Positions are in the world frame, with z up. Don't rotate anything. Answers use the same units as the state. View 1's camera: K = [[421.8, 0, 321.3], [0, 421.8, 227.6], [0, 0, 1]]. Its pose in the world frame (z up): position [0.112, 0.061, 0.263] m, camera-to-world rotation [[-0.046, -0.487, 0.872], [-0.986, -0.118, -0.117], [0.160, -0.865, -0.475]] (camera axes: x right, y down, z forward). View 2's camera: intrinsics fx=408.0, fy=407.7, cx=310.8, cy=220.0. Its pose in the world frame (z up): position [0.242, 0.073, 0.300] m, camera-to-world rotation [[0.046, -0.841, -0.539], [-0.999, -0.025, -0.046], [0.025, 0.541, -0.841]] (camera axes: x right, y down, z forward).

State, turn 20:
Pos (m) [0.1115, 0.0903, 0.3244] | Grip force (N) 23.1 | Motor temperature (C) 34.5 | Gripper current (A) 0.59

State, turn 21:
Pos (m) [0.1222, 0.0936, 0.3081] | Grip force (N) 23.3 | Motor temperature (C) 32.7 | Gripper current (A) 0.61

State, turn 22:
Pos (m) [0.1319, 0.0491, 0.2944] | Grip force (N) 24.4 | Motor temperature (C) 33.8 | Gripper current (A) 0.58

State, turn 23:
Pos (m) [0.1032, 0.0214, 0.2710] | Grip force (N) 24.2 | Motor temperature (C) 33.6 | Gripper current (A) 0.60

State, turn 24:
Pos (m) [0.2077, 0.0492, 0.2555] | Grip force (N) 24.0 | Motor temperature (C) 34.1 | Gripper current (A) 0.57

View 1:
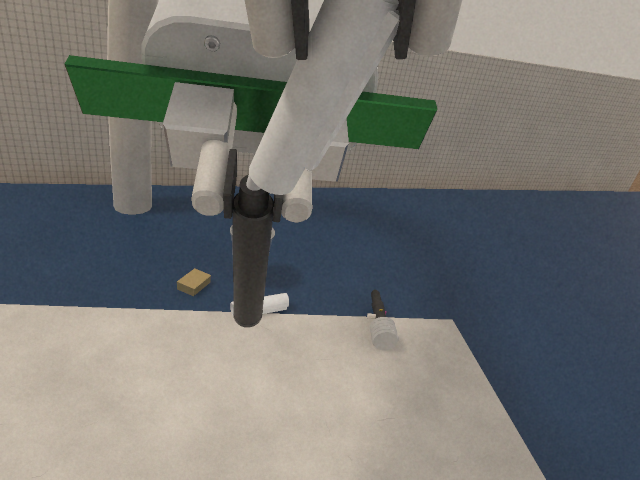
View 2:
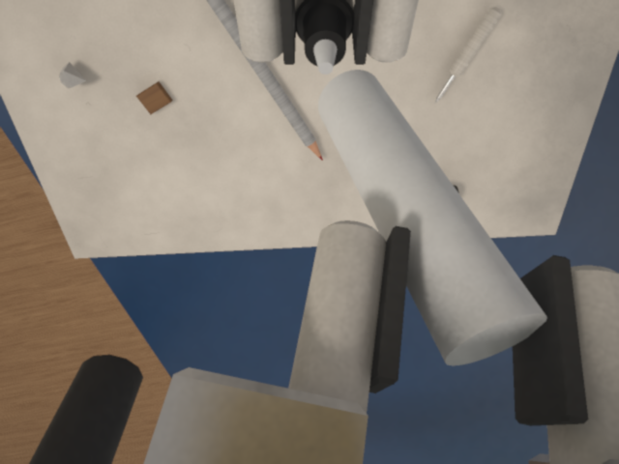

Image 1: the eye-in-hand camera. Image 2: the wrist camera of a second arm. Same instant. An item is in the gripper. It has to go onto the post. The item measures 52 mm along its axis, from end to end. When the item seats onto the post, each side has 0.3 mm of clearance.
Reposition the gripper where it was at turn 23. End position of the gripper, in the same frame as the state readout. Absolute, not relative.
[0.1032, 0.0214, 0.2710]
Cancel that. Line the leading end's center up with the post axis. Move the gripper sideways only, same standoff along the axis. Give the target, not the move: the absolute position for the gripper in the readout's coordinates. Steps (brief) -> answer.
Now at [0.2077, 0.0492, 0.2555]
Move by [0.0042, 0.0050, 0.0019]
x: 0.2077 + 0.0042 = 0.2119
y: 0.0492 + 0.0050 = 0.0542
z: 0.2555 + 0.0019 = 0.2574
Answer: [0.2119, 0.0542, 0.2574]
